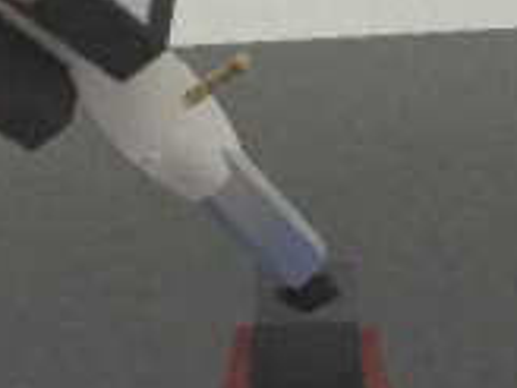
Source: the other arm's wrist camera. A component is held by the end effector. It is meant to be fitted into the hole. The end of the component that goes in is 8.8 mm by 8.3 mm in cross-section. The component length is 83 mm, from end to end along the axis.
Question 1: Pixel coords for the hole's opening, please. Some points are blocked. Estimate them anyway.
[306, 288]
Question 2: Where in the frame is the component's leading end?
[305, 267]
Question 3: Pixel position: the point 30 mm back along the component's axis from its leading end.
[154, 106]
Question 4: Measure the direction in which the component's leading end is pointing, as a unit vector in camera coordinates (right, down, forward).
[0.63, 0.71, 0.30]
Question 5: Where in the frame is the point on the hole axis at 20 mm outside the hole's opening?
[306, 166]
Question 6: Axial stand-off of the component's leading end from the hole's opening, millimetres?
6.1 mm
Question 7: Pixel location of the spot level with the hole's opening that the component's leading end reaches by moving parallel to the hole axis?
[305, 303]
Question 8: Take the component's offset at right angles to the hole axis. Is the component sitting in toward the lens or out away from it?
in
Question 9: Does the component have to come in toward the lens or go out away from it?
out
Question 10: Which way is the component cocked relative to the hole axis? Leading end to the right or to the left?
Right
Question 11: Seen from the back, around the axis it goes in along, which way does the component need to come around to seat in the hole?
Counterclockwise
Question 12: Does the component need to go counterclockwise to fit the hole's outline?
Yes
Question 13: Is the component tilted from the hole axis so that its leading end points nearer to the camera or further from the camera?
Nearer
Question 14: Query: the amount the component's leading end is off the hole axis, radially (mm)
3.2 mm
